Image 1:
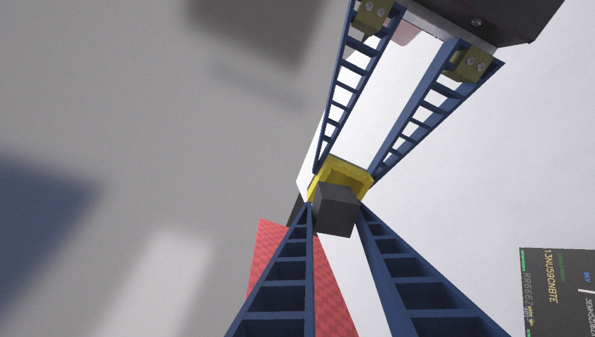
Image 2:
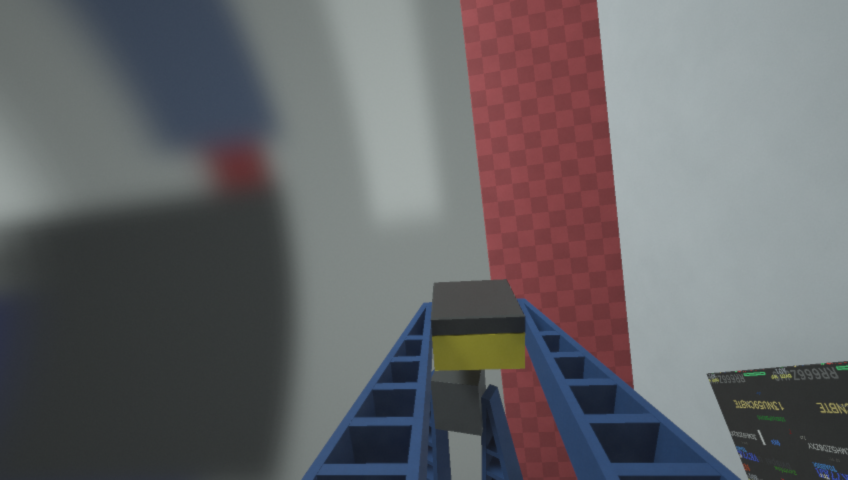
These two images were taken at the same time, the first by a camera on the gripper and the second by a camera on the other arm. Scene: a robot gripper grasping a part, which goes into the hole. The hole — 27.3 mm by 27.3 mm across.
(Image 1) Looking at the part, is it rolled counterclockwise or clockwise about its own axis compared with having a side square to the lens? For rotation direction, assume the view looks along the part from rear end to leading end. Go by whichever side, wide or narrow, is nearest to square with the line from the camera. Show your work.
Across its leading end, its midline runs from (314, 195) to (345, 201)
Square to the camera, that would run from (314, 203) to (346, 193)
So it's rolled about 29° clockwise
So: clockwise
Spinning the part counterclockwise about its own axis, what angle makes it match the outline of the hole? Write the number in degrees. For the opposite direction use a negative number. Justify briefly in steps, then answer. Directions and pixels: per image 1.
Across its leading end, its midline runs from (314, 195) to (345, 201)
Matched to the hole, that would run from (315, 192) to (344, 204)
So it's rolled about 13° counterclockwise
So: -13
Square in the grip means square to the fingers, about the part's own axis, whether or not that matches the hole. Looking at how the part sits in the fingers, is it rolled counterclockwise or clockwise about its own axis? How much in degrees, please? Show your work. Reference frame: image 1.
Across its leading end, its midline runs from (314, 195) to (345, 201)
Square in the fingers, that would run from (314, 199) to (346, 197)
So it's rolled about 16° clockwise
So: clockwise, 16 deg
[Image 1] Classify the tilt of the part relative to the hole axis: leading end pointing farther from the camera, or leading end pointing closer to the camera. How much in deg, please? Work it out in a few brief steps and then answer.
Leading end at (330, 198)
20 mm back along its center line: (334, 212)
If it were straight, that would be at (333, 213)
The difference has a component of 0.7 px closer to the camera
At about 1.41 px/mm, that's 0.7 / 1.41 = 0.5 mm
Its rear end leans asin(0.5 / 20) = 1° that way, so its leading end points farther from the camera
So: farther, 1 deg
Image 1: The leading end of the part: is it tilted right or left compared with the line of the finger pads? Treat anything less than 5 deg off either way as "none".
none
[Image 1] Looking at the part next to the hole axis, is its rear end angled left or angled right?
right
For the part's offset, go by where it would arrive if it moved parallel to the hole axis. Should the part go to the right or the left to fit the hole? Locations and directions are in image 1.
It should go to the right.
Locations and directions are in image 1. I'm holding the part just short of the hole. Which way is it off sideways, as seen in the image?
Left.
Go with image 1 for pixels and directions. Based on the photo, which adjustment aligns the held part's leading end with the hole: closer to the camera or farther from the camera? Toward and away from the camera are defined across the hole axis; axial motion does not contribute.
farther
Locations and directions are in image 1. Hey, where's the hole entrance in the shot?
(339, 191)
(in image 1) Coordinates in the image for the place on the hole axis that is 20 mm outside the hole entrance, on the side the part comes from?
(343, 204)
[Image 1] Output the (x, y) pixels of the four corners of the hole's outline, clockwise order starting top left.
(332, 169), (364, 184), (346, 212), (315, 199)
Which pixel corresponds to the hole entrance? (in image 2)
(475, 344)
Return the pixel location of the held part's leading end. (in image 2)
(458, 368)
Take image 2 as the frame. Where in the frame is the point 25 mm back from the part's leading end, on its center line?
(461, 411)
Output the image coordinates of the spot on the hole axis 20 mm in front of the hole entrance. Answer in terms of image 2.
(476, 379)
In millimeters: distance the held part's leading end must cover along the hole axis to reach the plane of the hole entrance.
14.7 mm
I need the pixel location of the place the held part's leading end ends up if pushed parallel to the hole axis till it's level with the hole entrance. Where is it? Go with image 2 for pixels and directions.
(456, 342)
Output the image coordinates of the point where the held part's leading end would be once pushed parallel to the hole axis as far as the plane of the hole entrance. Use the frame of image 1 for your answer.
(328, 189)
